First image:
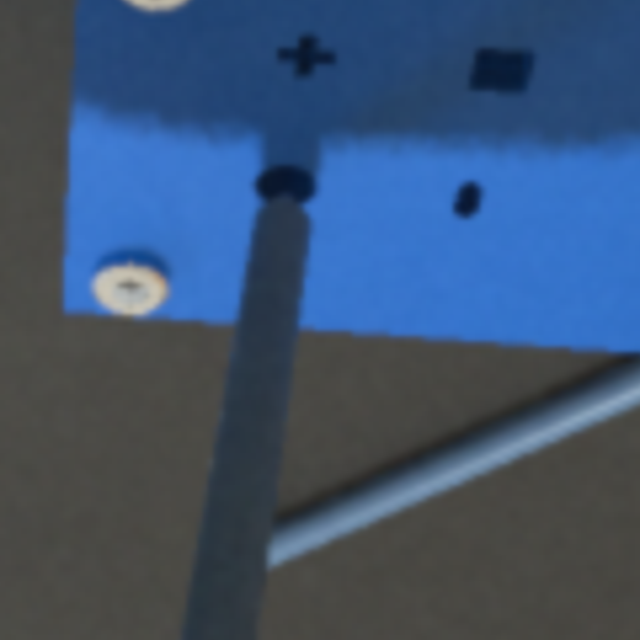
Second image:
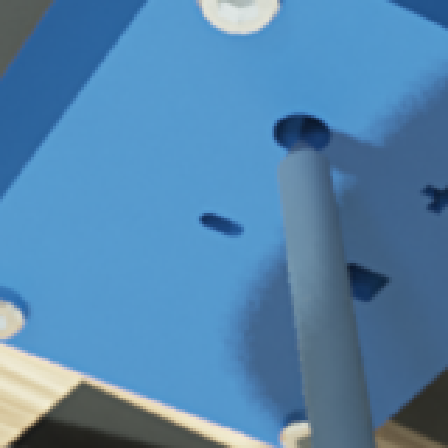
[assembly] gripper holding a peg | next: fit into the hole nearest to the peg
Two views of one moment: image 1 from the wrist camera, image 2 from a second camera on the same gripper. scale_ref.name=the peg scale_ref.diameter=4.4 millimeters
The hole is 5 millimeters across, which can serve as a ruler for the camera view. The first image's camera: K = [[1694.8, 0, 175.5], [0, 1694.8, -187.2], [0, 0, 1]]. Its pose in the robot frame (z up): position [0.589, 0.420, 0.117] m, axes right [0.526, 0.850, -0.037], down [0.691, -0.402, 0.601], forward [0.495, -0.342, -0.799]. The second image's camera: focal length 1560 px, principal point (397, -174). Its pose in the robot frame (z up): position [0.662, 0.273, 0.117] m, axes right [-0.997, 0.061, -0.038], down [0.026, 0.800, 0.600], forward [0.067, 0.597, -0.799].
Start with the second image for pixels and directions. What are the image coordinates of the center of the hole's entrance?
(301, 134)
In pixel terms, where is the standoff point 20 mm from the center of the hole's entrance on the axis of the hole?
(278, 339)
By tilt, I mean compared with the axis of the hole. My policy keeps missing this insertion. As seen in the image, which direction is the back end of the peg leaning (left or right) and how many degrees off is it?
Right, 11 degrees
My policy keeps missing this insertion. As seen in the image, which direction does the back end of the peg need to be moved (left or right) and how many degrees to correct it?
Left, 11 degrees
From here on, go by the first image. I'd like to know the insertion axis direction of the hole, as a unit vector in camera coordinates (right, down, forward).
[0.04, -0.60, 0.80]
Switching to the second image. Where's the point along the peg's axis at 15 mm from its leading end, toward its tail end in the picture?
(321, 291)
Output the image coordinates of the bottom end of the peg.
(300, 145)
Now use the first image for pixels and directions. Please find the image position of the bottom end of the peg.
(286, 199)
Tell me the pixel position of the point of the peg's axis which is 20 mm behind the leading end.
(256, 395)
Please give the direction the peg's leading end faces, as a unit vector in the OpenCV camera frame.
[0.16, -0.46, 0.87]
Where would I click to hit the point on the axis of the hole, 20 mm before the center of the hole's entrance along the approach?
(289, 412)
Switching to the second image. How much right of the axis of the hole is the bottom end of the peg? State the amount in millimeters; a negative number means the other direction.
0
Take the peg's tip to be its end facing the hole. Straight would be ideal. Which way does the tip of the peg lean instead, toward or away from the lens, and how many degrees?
Away from the lens, 3°
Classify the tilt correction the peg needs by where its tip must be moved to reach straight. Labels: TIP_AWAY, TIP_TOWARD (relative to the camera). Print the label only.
TIP_TOWARD
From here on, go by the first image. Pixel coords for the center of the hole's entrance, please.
(285, 186)
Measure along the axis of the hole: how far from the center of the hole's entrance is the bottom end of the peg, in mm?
1 mm
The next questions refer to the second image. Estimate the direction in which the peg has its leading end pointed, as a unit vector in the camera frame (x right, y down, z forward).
[-0.16, -0.57, 0.81]
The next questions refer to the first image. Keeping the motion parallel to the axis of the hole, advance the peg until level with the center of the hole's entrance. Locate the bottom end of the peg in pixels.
(286, 186)
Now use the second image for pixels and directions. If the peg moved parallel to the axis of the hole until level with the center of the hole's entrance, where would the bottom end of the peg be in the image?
(301, 134)
